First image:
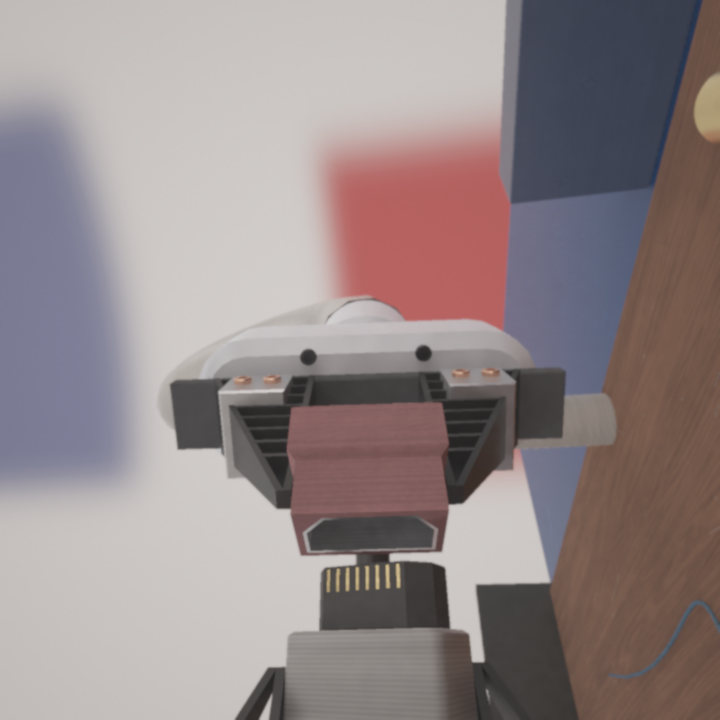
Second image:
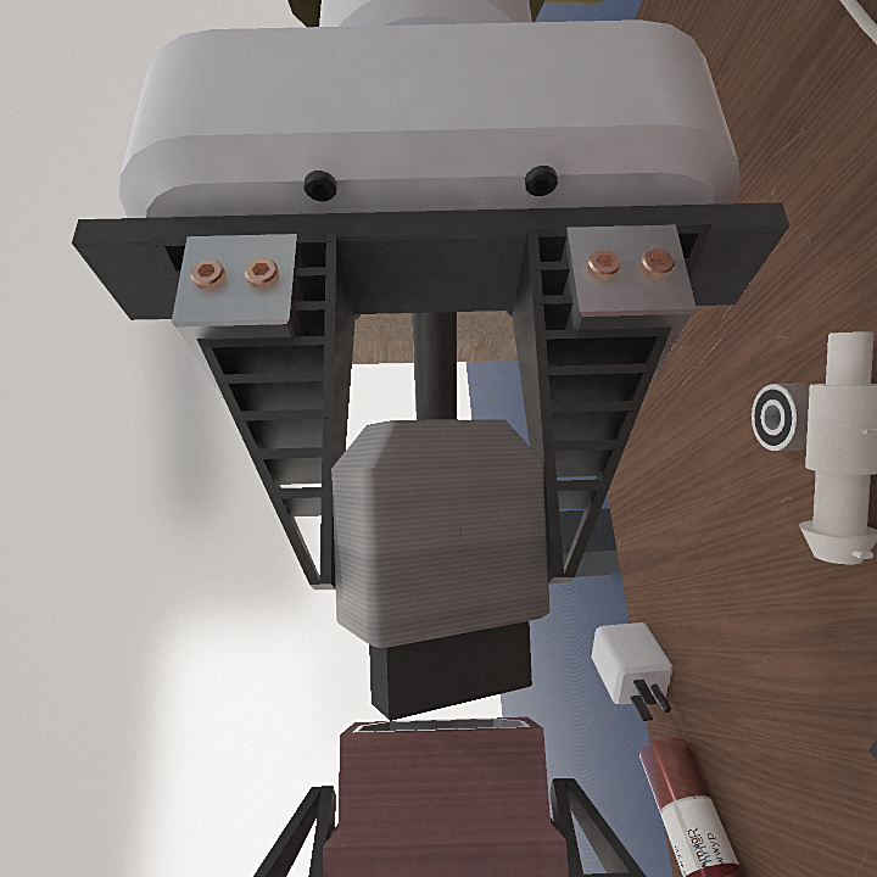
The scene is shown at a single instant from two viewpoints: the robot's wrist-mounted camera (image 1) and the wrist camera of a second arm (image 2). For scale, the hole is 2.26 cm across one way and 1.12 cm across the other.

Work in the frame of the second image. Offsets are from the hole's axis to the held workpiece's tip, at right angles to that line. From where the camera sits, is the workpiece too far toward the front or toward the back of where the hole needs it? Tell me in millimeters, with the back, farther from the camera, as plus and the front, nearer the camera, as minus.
-3 mm
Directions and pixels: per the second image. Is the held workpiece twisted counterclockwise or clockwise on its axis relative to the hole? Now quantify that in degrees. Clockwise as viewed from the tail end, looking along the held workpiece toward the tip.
counterclockwise, 27°
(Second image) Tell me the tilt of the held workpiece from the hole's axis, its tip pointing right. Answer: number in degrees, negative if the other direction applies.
1
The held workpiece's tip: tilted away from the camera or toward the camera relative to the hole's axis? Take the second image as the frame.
away
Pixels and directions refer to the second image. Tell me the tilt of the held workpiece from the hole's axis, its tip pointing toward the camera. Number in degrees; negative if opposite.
-17
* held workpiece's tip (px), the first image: [376, 567]
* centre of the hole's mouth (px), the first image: [370, 534]
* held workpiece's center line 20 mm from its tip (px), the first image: [379, 704]
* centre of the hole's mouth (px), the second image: [441, 724]
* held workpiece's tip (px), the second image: [446, 691]
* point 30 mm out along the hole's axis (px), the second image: [436, 517]
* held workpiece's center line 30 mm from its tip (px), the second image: [438, 477]
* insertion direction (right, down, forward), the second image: [0.03, 0.95, -0.33]
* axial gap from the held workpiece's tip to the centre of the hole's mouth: 5 mm
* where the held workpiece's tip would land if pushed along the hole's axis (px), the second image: [447, 727]
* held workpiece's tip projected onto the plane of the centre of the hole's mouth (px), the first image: [375, 542]
